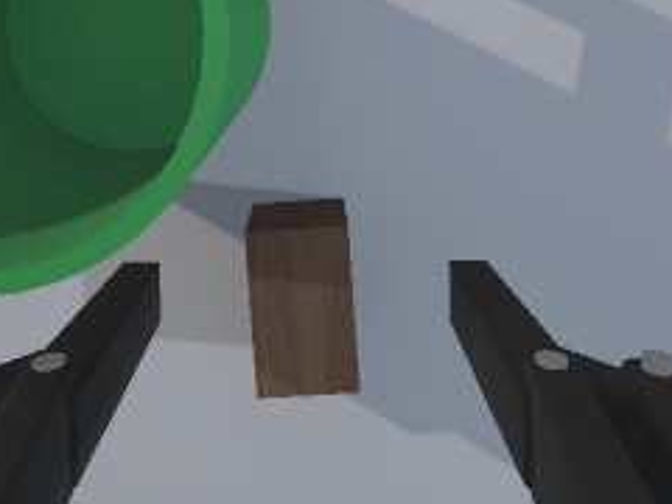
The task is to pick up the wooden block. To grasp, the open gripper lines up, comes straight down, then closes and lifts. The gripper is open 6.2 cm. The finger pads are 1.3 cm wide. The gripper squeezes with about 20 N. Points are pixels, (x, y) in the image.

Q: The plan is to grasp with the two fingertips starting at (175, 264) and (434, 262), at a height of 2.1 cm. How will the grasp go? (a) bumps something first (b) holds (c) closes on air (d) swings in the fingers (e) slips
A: b
